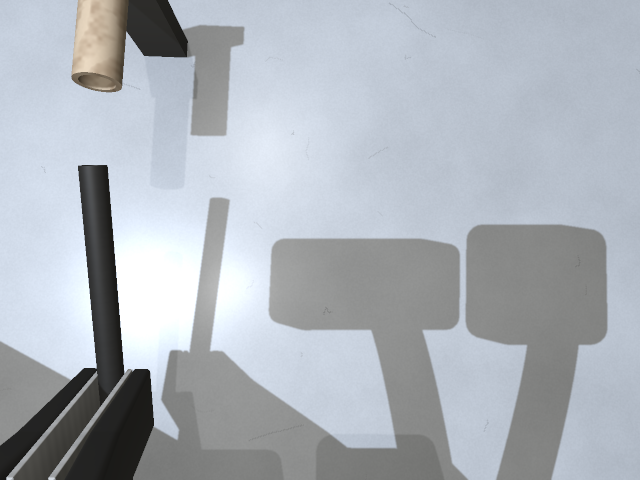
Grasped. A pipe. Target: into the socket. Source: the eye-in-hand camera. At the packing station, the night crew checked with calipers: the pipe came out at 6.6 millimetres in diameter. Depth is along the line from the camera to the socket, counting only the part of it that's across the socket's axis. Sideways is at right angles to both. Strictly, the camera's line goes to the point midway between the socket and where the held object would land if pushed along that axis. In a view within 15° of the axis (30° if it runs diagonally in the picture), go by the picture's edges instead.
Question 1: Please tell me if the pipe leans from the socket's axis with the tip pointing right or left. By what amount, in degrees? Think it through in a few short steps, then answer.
Tip at (92, 165)
50 mm back along its center line: (109, 355)
If it were straight, that would be at (76, 373)
The difference has a component of 33.6 px right
At about 4.43 px/mm, that's 33.6 / 4.43 = 7.6 mm
Its back end leans asin(7.6 / 50) = 9° that way, so its tip points left
Answer: Left, 9°
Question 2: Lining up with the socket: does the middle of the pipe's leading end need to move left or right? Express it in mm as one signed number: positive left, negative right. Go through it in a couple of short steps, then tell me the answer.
Tip at (92, 165), socket at (97, 82)
Gap along the axis ≈ 23.6 mm
Pushed straight in, it lands at (100, 73)
Its miss has a component of 2.3 px right
Scale that way ≈ 4.4 px/mm
Offset = 2.3 / 4.4 = 0.5 mm
Answer: 0.5
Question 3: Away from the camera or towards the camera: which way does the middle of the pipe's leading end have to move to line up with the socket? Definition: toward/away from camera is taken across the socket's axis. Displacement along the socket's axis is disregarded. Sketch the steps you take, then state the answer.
Tip at (92, 165), socket at (97, 82)
Gap along the axis ≈ 23.6 mm
Pushed straight in, it lands at (100, 73)
Its miss has a component of 9.7 px towards the camera
Scale that way ≈ 1.51 px/mm
Offset = 9.7 / 1.51 = 6.4 mm
Answer: Away
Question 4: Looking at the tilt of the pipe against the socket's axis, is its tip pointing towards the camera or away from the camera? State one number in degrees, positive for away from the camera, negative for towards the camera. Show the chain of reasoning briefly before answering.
If it were straight, the pipe would be seen about 77° from end-on
It's seen about 92° from end-on
Its back end leans 92 - 77 = 15° away from the camera, so its tip points towards the camera
Answer: -15
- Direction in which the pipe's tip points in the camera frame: [0.01, -0.98, -0.20]
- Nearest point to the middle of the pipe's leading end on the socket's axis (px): (90, 170)
